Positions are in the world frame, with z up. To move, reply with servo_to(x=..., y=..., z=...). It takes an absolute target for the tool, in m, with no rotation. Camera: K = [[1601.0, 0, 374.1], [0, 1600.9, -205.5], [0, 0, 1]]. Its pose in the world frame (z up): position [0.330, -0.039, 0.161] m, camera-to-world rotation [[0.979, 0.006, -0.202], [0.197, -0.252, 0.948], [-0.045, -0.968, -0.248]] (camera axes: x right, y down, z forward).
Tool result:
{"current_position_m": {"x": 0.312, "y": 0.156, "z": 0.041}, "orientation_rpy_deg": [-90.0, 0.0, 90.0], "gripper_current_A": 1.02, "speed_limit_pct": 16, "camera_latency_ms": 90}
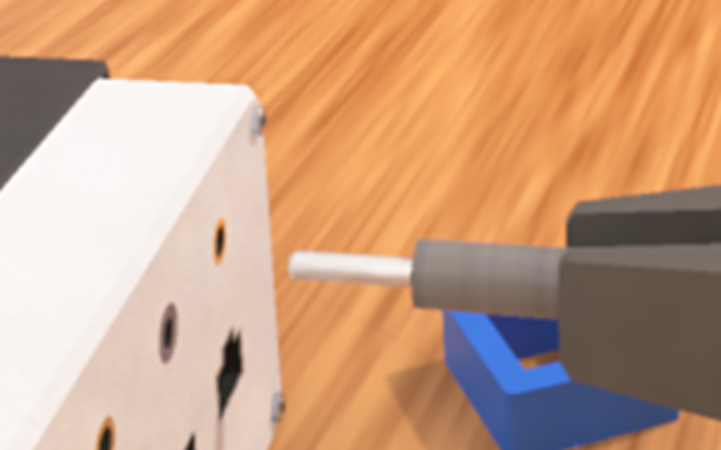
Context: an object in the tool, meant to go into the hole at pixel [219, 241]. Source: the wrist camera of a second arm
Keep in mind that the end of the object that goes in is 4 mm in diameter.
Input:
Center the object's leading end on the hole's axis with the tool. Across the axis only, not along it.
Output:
servo_to(x=0.312, y=0.151, z=0.047)

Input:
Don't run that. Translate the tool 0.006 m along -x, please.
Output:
servo_to(x=0.306, y=0.156, z=0.041)
